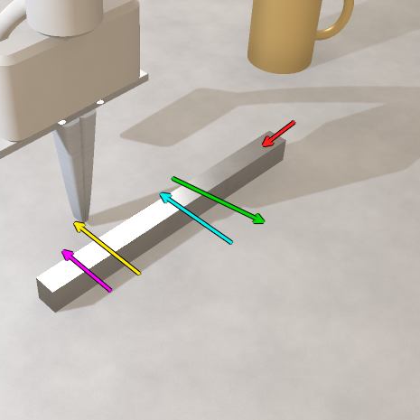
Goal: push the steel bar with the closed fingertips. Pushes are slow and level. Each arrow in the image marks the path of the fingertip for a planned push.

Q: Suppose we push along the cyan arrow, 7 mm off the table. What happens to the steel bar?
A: It slides, and turns counterclockwise by about 20° (seen from above).
